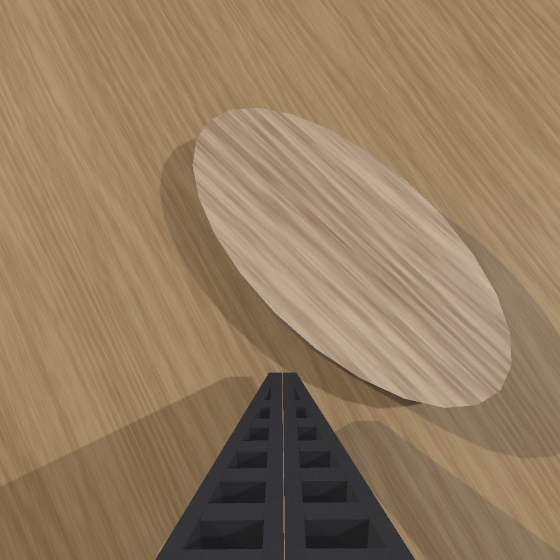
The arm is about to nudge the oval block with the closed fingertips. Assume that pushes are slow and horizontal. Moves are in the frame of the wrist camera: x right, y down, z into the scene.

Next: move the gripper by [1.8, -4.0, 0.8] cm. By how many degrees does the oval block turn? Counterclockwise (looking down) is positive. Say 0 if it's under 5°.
0
